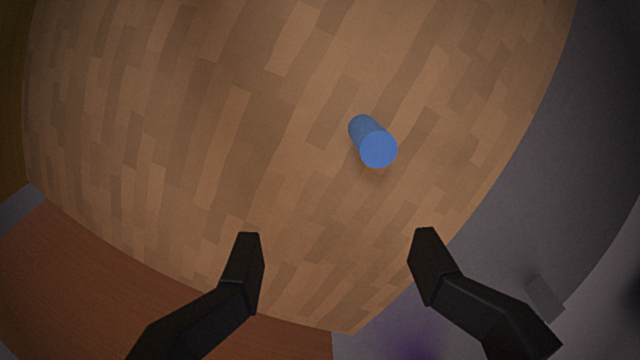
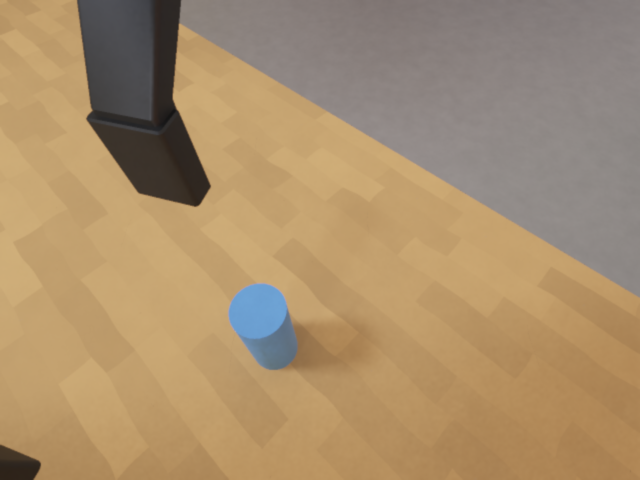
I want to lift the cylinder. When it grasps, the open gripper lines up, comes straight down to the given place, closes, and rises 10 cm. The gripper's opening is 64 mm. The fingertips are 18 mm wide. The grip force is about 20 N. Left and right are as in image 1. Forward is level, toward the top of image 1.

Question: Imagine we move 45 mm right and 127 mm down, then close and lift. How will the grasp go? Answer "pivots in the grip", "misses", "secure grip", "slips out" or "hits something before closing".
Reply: secure grip

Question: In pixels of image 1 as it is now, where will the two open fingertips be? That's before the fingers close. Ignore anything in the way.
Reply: (339, 150) and (408, 151)

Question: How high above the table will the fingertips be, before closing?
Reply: 74 mm

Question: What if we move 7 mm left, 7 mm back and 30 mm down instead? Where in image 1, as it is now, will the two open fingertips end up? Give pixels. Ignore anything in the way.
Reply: (261, 222) and (378, 220)

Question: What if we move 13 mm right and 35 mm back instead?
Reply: (298, 300) and (418, 291)

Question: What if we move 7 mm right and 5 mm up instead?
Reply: (276, 259) and (427, 251)

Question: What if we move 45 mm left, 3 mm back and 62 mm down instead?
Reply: (214, 189) and (308, 188)

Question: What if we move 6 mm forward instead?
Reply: (260, 240) and (412, 235)

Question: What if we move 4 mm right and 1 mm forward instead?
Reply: (271, 248) and (419, 242)

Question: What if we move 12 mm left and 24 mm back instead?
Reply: (246, 285) and (377, 284)
